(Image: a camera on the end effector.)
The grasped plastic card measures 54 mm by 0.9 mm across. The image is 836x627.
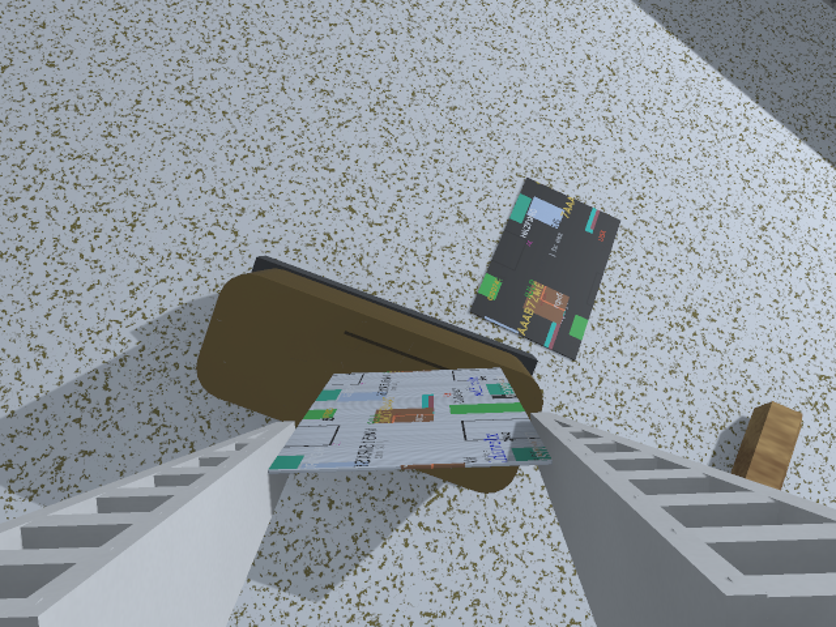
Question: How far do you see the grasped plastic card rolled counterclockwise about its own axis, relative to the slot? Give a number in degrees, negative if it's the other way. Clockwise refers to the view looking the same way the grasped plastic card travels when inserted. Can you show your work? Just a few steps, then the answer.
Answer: Across its tip, its midline runs from (338, 374) to (496, 369)
Matched to the slot, that would run from (342, 344) to (490, 399)
So it's rolled about 23° counterclockwise
Answer: 23

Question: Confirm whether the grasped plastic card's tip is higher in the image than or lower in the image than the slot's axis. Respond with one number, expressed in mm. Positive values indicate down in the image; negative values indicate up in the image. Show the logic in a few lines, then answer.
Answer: Tip at (417, 372), slot at (419, 359)
Gap along the axis ≈ 10.3 mm
Pushed straight in, it lands at (417, 365)
Its miss has a component of 5.8 px down in the image
Scale that way ≈ 2.89 px/mm
Offset = 5.8 / 2.89 = 2.0 mm
Answer: 2.0
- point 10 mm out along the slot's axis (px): (419, 365)
